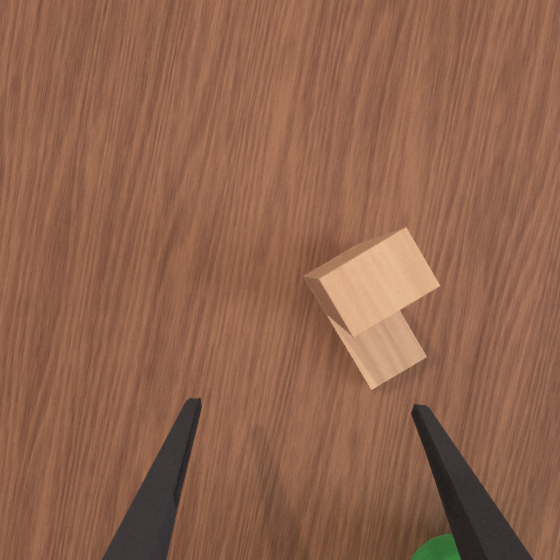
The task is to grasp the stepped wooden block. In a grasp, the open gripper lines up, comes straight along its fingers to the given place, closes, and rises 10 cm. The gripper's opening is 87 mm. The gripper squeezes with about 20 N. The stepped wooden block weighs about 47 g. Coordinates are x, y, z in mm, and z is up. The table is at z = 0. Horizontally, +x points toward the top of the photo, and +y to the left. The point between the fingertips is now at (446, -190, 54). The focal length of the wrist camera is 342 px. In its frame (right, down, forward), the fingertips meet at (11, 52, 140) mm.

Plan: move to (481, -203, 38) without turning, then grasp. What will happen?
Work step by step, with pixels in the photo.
Open fingertips: (239, 313) and (429, 318)
Their height above the table: 38 mm
Way in: clear.
The fingers overlap it by 10 mm from their tips.
They meet a corner or a slope.
That's too steep for friction to hold.
Answer: It slips out as the fingers close.
